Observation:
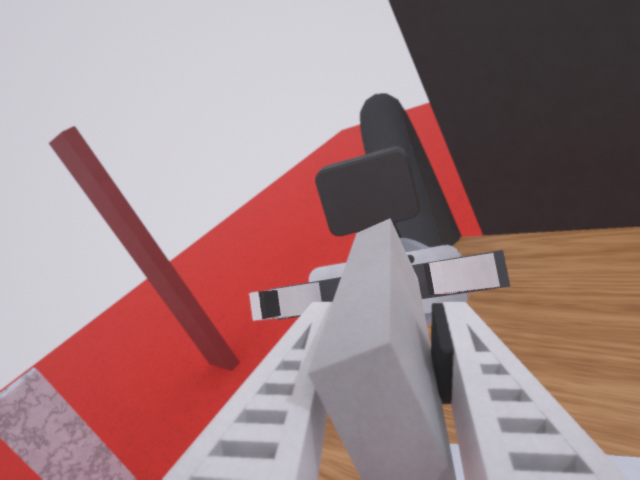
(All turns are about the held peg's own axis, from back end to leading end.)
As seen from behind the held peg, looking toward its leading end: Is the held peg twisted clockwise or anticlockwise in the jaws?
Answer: anticlockwise
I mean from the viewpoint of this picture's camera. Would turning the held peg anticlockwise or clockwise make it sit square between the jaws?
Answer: clockwise
